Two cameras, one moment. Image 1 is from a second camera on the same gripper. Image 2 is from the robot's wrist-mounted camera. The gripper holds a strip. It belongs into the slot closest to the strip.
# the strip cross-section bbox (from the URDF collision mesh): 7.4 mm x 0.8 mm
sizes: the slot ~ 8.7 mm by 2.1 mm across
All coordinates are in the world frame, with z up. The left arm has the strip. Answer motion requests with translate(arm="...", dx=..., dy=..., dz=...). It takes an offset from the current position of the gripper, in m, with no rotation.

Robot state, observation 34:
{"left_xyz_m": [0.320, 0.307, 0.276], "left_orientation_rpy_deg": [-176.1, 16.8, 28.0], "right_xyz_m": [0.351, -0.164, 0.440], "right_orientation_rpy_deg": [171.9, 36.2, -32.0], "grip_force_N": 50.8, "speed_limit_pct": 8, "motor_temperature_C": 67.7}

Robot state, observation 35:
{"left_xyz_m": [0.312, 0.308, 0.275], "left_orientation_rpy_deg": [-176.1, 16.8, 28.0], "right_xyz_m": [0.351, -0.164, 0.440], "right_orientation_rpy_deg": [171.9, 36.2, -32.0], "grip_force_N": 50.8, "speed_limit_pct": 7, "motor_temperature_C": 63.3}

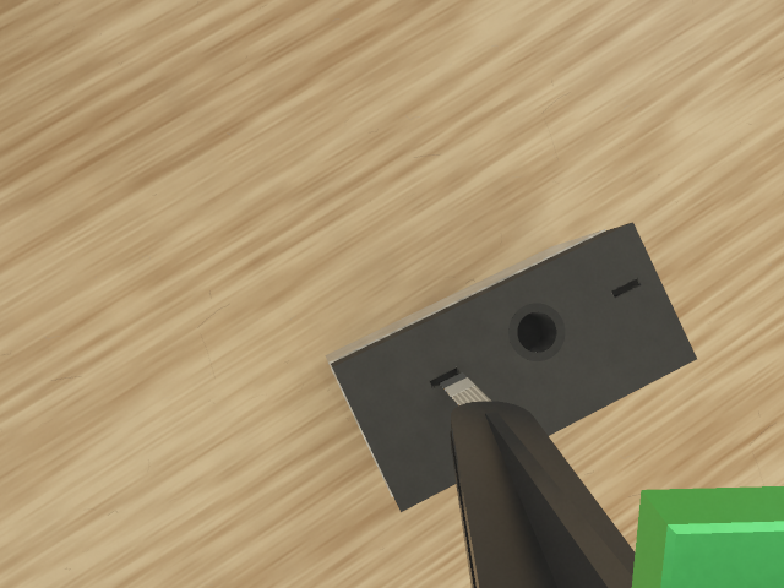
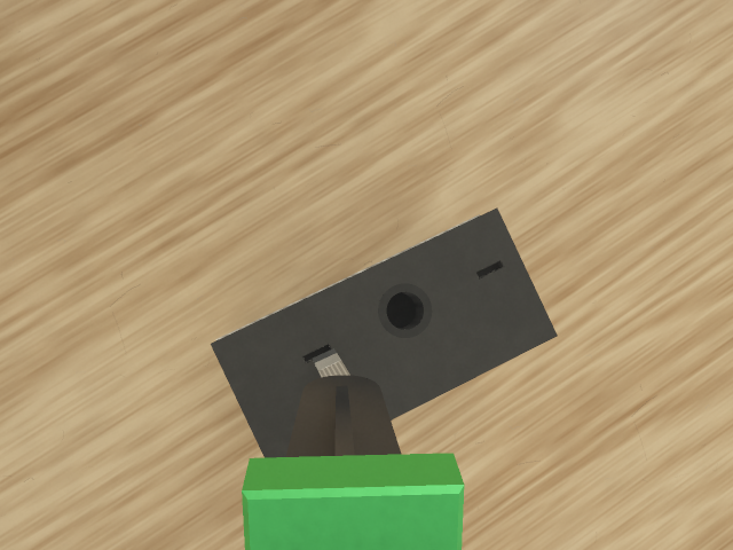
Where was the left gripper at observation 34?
[0.320, 0.307, 0.276]
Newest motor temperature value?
63.3 C
